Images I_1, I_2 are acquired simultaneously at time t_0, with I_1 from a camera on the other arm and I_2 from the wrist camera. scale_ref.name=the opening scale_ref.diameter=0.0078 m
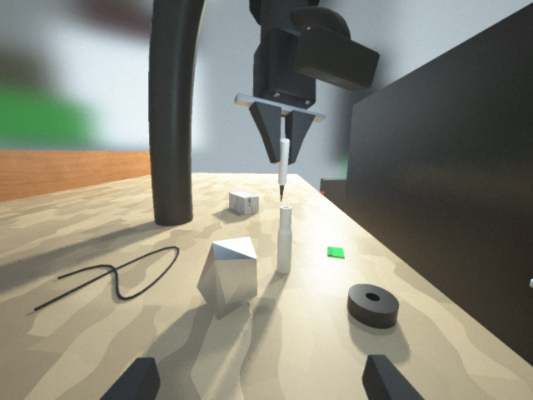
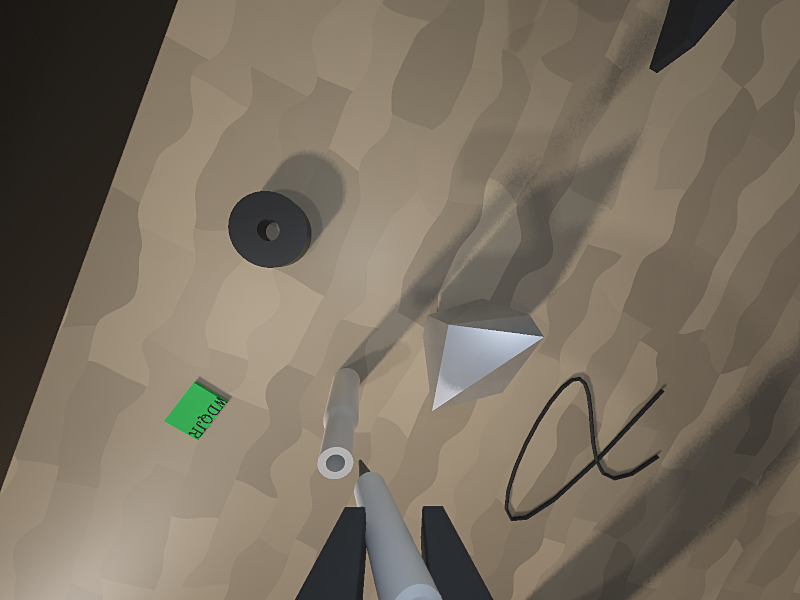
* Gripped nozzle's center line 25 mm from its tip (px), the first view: [282, 182]
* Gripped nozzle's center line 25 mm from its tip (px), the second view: [370, 489]
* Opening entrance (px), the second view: [335, 463]
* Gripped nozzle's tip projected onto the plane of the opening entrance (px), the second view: [360, 446]
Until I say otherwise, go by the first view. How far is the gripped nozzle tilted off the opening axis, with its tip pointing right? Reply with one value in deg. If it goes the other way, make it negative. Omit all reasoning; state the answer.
-2
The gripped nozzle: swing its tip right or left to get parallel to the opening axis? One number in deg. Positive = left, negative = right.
-2
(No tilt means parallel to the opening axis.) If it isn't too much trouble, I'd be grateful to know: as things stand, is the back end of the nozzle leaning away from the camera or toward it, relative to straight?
Toward
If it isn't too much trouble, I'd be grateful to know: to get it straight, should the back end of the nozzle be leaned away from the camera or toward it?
Away
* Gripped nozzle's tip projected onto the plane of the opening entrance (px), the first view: [280, 209]
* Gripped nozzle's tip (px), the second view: [360, 461]
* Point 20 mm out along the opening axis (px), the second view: [330, 503]
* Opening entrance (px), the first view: [285, 207]
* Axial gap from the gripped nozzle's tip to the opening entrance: 8.7 mm
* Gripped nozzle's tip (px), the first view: [281, 201]
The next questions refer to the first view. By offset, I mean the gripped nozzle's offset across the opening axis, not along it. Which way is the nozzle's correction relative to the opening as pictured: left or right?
Right
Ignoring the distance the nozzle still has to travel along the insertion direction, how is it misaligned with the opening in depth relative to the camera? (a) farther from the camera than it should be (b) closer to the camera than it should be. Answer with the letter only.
b
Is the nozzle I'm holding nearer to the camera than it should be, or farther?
It's nearer than it should be.
